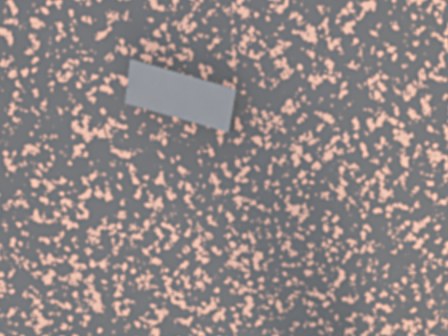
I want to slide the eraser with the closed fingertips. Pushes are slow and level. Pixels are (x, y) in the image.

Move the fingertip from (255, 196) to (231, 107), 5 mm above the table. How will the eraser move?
It slides, and turns counterclockwise by about 25° (seen from above).
